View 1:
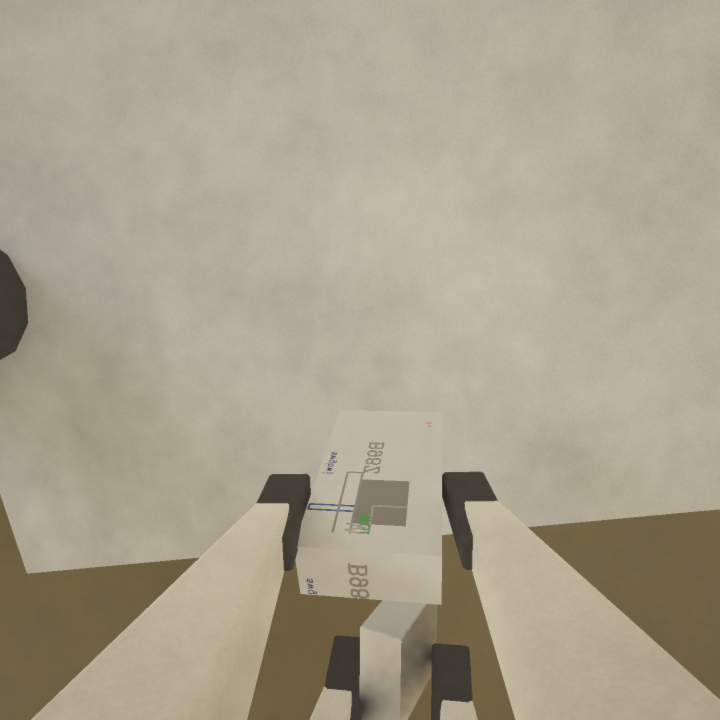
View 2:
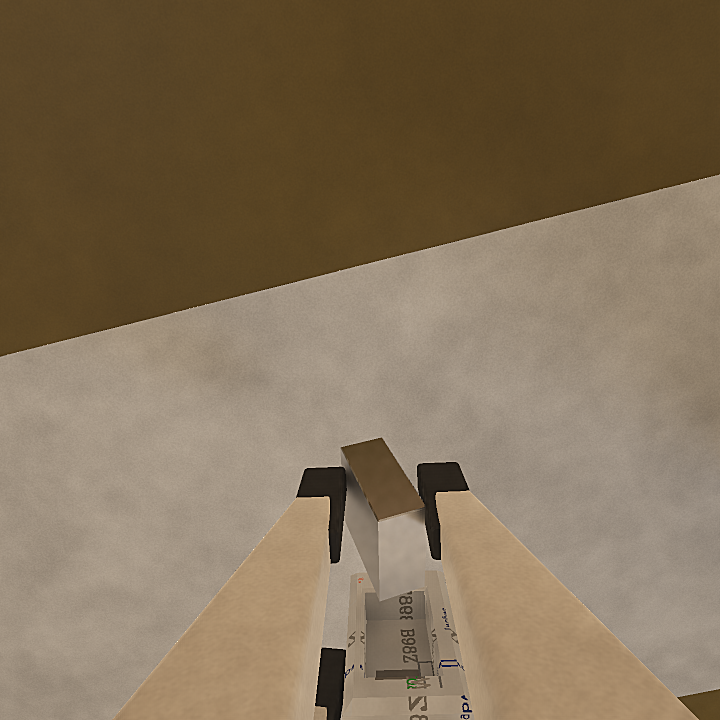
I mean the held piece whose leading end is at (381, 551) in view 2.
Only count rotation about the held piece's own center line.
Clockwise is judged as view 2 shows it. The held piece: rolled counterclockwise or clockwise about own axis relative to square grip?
Counterclockwise
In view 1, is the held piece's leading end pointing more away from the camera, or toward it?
Toward
